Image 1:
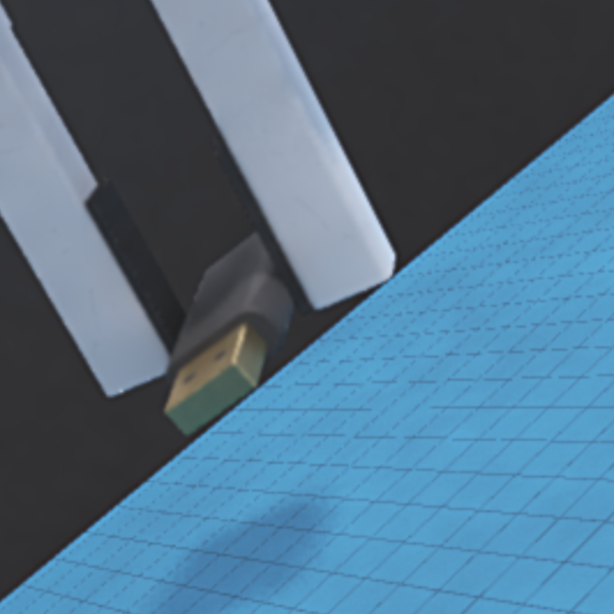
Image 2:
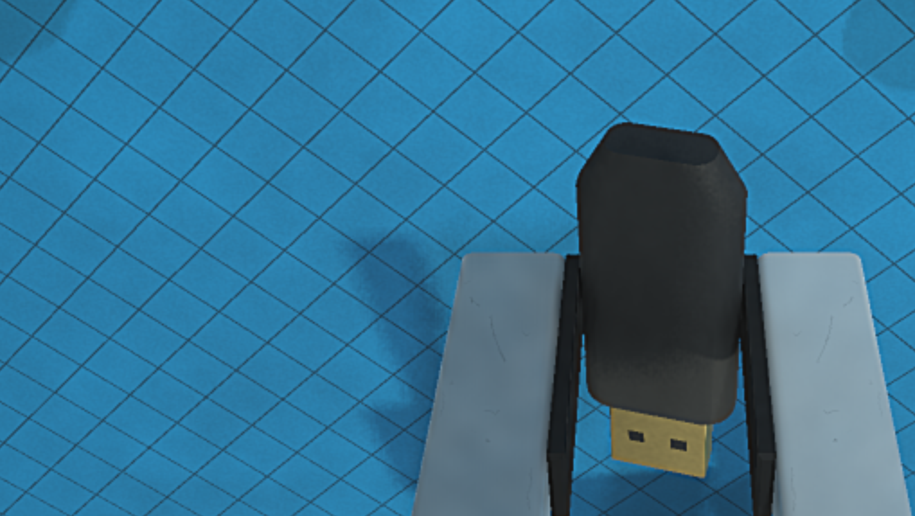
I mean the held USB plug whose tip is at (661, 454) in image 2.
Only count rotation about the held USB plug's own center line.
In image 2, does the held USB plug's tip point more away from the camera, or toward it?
away

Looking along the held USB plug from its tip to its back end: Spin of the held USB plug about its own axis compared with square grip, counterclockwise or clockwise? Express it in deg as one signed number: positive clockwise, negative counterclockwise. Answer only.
-13

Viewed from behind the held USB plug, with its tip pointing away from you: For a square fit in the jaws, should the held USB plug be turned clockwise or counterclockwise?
counterclockwise
